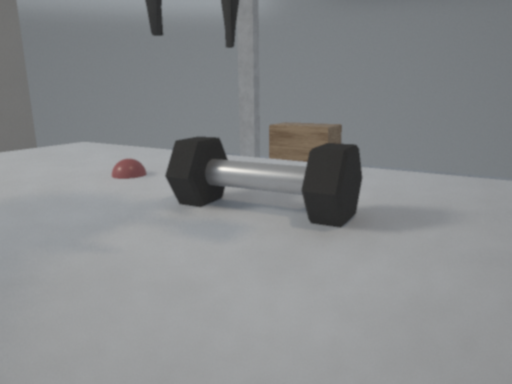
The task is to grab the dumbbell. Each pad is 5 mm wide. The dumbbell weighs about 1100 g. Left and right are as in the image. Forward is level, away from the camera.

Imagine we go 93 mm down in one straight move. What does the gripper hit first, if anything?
Nothing
